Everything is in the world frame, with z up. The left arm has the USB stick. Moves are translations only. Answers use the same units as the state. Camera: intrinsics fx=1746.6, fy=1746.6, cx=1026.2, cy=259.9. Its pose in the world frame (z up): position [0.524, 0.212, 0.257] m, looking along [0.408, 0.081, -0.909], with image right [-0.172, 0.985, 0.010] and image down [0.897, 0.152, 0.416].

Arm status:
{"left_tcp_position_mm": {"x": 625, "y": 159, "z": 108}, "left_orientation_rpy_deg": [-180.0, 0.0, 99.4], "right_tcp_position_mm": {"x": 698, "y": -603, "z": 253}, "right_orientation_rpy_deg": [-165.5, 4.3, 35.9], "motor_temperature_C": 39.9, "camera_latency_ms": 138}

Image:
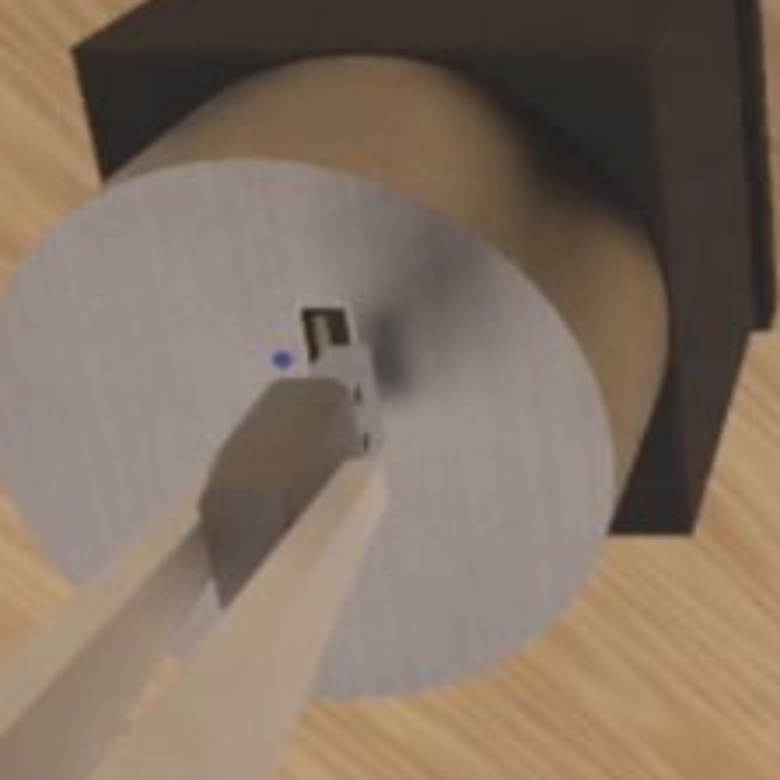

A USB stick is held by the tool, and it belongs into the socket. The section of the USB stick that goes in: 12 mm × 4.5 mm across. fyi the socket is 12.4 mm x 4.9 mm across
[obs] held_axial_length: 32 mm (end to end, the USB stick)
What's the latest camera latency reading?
138 ms
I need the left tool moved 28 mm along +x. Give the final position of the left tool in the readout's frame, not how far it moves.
{"x": 653, "y": 159, "z": 108}
